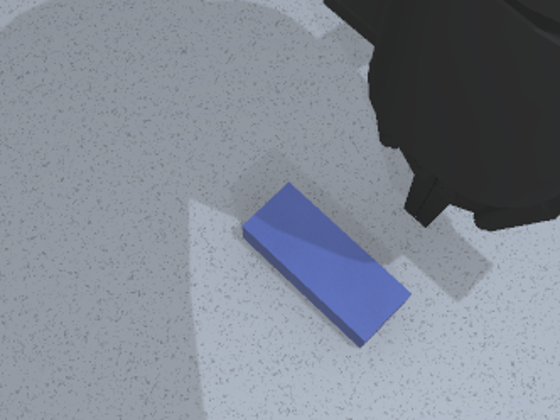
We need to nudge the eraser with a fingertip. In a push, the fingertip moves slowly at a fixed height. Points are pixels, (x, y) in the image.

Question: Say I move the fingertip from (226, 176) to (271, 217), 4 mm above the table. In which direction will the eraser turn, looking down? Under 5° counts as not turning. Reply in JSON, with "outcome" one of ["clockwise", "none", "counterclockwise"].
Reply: {"outcome": "none"}
